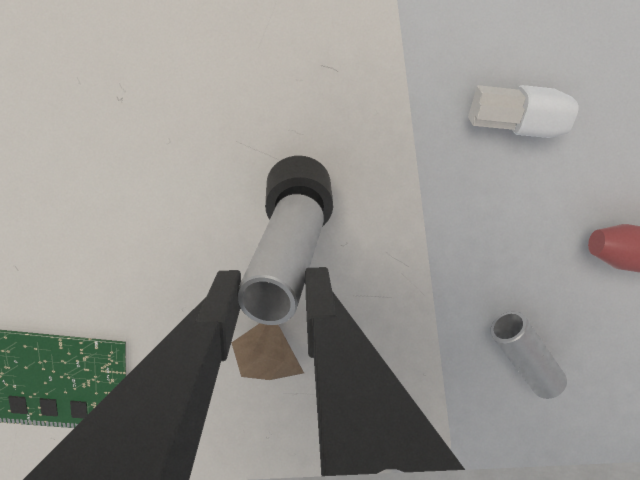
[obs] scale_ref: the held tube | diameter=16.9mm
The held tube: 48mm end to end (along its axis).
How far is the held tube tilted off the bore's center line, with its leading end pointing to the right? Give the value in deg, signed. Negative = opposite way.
12
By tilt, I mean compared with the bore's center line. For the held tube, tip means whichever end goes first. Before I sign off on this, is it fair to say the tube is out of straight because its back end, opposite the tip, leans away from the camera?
No
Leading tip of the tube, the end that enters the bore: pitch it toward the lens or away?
Toward the lens
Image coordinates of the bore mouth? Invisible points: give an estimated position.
(299, 206)
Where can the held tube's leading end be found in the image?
(299, 216)
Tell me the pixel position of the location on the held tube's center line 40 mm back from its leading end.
(272, 285)
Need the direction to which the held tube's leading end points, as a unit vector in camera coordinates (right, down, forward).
[0.16, -0.51, 0.84]
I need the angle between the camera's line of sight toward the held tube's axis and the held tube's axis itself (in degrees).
31 degrees
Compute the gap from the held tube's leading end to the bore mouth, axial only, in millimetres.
8 mm
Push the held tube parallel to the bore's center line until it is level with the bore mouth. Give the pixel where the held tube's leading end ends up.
(298, 204)
